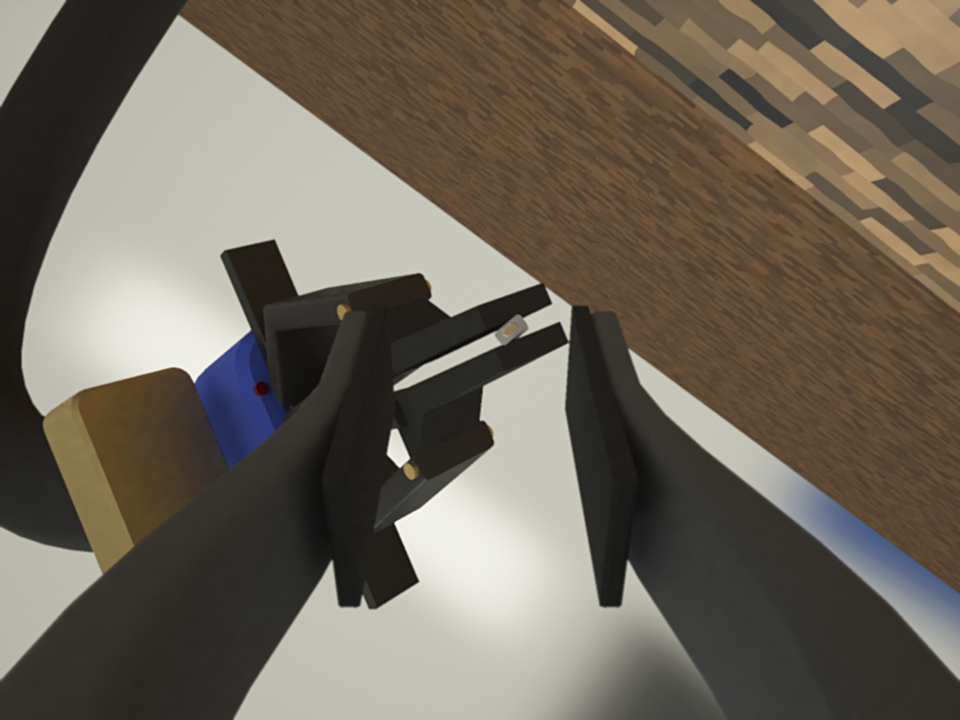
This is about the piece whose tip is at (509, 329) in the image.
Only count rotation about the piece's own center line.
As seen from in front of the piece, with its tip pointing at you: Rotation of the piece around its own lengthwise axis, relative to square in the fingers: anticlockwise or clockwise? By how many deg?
anticlockwise, 17 deg
